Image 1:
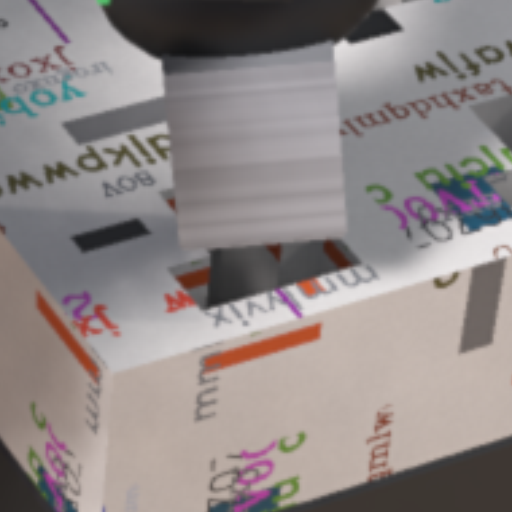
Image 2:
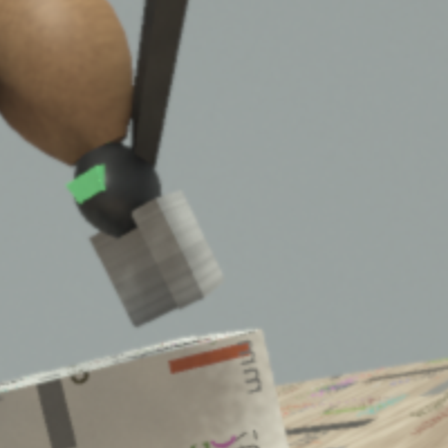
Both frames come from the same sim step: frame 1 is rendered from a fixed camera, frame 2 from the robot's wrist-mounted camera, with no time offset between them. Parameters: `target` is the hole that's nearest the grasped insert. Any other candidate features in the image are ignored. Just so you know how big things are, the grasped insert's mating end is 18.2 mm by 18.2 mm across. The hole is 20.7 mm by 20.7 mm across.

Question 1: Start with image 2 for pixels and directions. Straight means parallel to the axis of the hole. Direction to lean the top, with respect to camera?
Away from the camera.
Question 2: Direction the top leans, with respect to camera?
Toward the camera.
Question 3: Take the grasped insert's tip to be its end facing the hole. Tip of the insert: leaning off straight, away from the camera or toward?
Away
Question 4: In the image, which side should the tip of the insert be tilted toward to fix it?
Left
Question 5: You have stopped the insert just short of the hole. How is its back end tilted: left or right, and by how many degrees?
Left, 13.3°
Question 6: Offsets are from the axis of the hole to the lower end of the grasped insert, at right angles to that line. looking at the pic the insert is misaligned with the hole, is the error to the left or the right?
to the right
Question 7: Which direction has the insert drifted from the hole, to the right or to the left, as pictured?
It has drifted to the right.
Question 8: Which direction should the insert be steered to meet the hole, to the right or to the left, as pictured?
It should be steered to the left.
